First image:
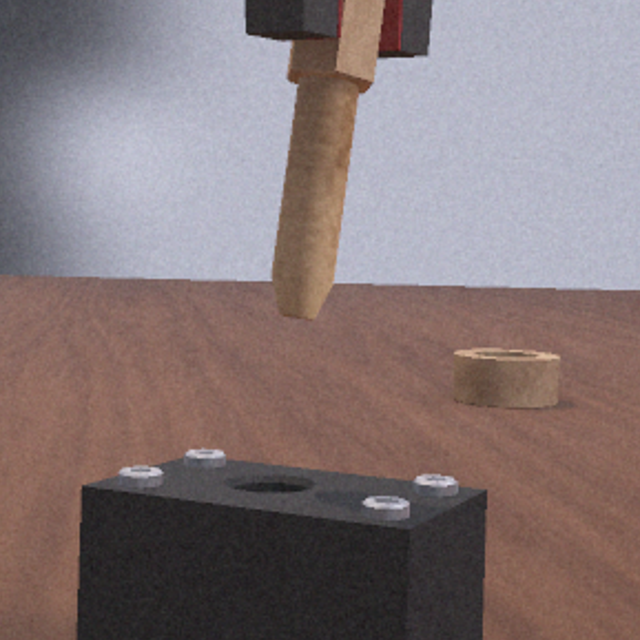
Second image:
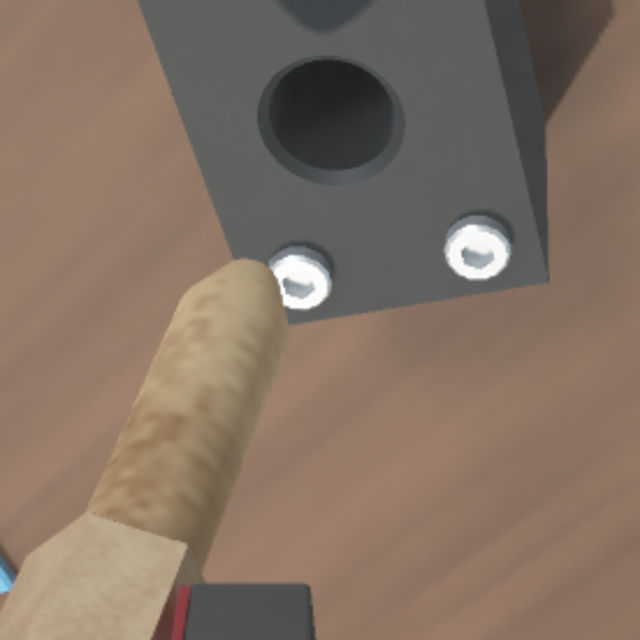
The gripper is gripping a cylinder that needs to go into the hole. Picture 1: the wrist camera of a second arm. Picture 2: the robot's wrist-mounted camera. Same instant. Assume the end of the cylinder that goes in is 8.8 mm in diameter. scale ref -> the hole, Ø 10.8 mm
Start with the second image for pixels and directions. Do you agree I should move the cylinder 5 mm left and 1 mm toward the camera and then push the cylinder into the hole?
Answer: Not yet. That move goes the wrong way. Swing the cylinder's tail end 9° right, pivoting on its tip. Move the cylinder 5 mm right and 1 mm toward the camera. Then guide it straight in.
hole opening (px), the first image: (270, 483)
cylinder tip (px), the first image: (297, 317)
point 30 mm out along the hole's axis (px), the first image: (278, 262)
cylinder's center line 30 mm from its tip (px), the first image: (325, 107)
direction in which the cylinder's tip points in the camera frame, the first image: [-0.13, 0.98, -0.13]
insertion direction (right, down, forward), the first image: [-0.03, 1.00, 0.00]
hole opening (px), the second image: (331, 122)
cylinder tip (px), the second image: (250, 284)
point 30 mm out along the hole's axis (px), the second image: (307, 342)
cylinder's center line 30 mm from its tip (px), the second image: (142, 547)
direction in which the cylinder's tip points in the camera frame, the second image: [0.16, -0.74, 0.66]
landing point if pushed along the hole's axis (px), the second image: (273, 126)
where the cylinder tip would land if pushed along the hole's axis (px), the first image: (291, 478)
